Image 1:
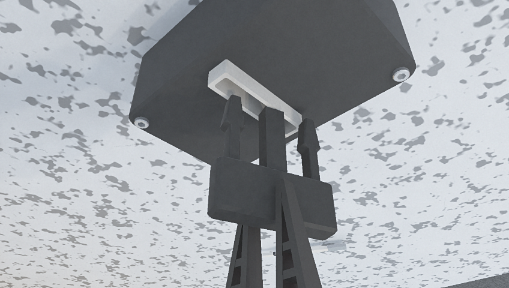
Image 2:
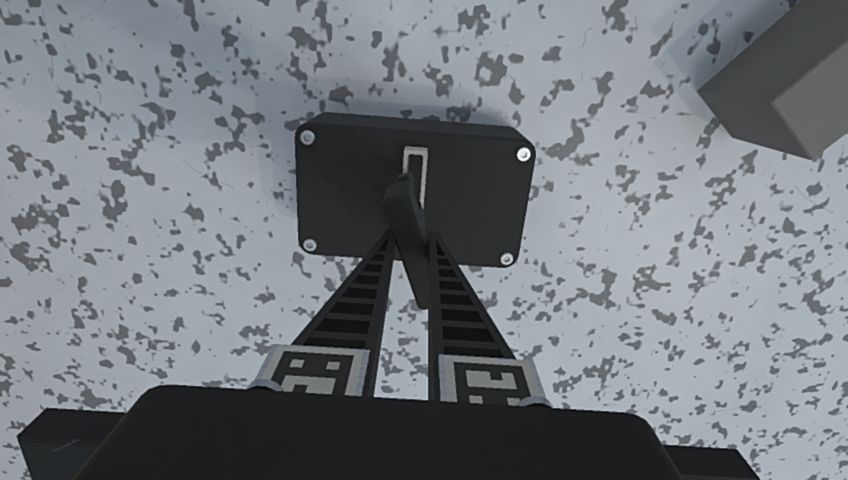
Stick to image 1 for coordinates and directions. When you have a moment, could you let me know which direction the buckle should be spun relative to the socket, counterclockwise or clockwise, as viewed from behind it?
Clockwise

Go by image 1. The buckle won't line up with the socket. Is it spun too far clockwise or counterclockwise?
It's spun 20.8° too far counterclockwise.

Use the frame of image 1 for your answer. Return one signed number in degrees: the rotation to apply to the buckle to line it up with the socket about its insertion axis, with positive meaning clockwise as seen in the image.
20.8

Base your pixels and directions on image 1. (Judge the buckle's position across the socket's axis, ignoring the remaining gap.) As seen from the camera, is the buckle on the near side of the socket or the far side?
far

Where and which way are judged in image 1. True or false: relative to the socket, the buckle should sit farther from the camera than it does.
False

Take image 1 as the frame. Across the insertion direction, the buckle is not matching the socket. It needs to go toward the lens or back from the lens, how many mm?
Toward the lens, 2.1 mm.

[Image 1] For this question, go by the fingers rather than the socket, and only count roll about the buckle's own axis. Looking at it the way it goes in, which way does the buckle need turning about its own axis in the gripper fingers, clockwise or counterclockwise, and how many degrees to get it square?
20.8° clockwise

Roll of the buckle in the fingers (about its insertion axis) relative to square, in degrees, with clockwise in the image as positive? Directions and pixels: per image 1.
-20.8°

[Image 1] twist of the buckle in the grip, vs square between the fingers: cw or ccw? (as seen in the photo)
ccw

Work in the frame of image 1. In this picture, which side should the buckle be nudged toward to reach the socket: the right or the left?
It should be nudged toward the left.

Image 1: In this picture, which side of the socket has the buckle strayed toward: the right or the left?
It has strayed toward the right.

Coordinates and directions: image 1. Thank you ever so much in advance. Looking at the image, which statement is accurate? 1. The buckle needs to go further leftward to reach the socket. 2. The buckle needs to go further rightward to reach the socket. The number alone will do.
1
